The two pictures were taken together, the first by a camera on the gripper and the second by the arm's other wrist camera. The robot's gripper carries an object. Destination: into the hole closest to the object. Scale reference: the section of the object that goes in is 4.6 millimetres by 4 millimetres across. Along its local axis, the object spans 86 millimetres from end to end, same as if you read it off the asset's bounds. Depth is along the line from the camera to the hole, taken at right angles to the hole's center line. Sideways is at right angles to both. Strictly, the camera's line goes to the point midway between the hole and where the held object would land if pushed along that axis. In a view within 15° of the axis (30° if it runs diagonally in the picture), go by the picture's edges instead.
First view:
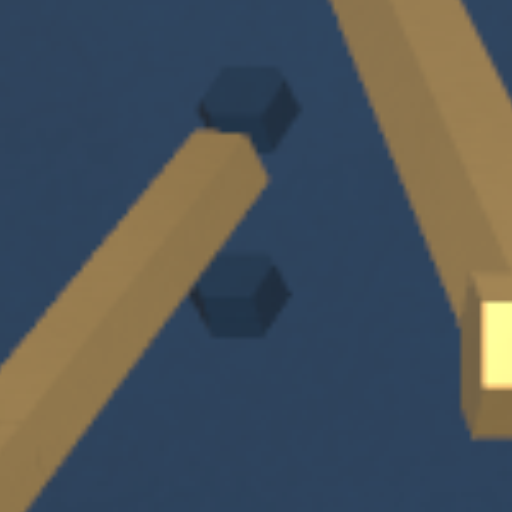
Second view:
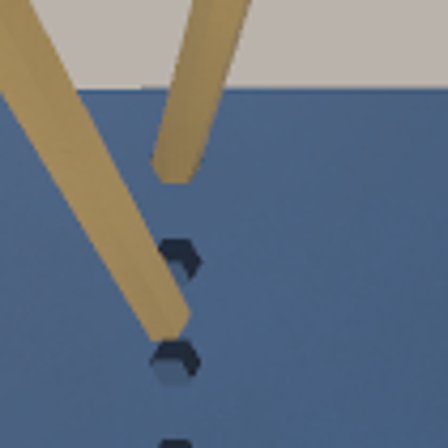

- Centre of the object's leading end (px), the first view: [220, 172]
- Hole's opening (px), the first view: [248, 109]
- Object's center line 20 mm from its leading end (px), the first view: [102, 324]
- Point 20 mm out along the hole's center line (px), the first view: [293, 256]
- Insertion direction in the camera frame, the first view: [0.00, -0.40, 0.92]
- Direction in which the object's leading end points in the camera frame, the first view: [0.33, -0.38, 0.86]
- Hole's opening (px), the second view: [175, 362]
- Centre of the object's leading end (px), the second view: [165, 317]
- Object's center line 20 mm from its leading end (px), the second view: [112, 222]
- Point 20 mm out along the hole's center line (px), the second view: [209, 276]
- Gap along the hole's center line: 10.2 mm
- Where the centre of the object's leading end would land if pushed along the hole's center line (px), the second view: [151, 358]
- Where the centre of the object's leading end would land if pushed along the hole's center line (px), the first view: [201, 101]

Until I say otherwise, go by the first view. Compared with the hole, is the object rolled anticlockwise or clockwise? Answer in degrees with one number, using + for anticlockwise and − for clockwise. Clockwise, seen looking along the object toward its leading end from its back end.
0

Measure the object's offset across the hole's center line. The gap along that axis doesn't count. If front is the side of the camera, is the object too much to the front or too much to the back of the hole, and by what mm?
Too much to the front, 1.0 mm.

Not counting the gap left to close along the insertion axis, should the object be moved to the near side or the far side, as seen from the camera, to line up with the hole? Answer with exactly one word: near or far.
far

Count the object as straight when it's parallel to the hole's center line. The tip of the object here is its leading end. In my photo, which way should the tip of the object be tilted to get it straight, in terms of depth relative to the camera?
Toward the camera

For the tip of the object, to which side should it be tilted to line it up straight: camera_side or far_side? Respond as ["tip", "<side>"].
["tip", "camera_side"]
